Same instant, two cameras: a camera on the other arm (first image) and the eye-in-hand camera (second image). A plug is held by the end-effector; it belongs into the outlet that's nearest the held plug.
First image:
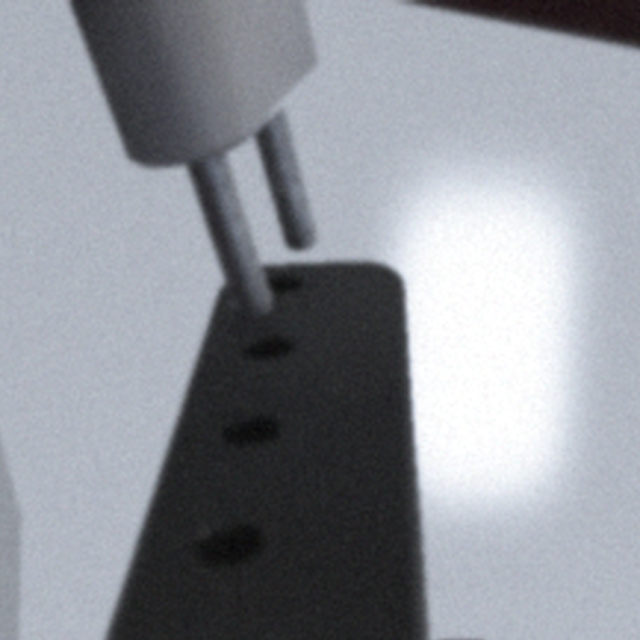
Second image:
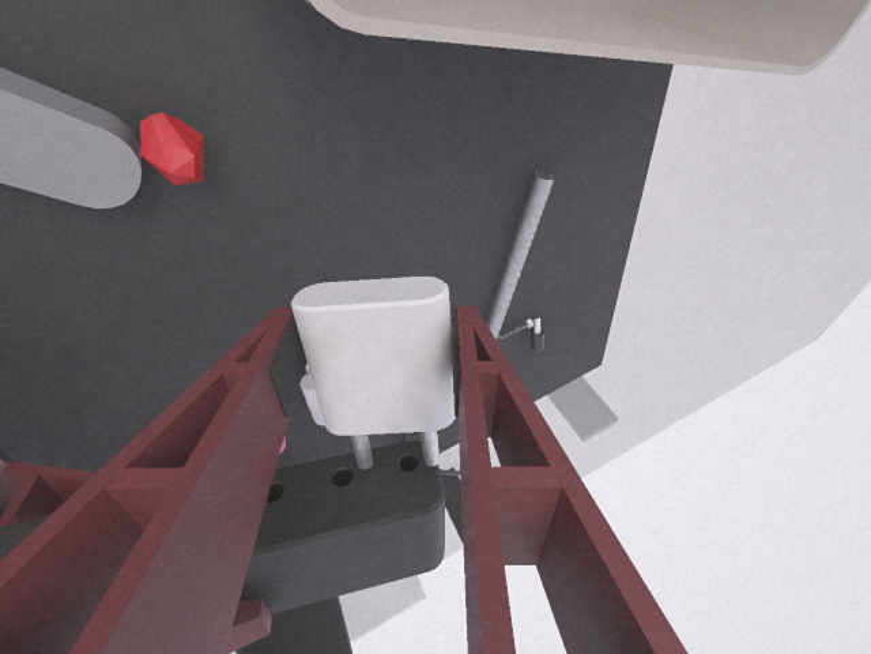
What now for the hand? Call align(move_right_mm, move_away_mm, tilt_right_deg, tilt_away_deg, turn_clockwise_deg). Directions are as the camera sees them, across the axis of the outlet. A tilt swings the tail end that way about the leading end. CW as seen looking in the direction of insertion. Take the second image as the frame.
align(-6.7, 0.4, 2, -9, -14)
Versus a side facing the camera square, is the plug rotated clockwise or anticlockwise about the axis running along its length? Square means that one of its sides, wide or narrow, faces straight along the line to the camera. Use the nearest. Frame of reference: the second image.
clockwise
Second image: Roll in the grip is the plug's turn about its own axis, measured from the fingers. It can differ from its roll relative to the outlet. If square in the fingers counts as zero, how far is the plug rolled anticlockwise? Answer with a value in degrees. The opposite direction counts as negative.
-0.3
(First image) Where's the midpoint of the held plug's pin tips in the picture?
(280,278)
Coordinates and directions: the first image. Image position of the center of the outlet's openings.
(273,313)
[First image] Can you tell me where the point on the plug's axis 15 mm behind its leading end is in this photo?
(239,139)
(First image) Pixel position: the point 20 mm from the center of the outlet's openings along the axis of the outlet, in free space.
(245,114)
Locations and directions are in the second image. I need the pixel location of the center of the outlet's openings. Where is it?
(375,469)
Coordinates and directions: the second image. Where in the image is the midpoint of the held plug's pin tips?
(398,463)
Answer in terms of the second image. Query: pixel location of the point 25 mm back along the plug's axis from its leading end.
(387,394)
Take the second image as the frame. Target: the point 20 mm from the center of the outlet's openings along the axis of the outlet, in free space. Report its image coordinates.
(368,425)
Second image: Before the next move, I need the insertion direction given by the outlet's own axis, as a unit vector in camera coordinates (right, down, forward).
[0.01, 0.77, 0.64]
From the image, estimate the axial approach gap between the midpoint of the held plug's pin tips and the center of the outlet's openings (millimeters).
1.7
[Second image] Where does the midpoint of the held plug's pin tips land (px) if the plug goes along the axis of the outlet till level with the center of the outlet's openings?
(399,466)
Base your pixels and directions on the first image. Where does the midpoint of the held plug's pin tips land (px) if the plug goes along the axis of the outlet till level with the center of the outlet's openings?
(282,292)
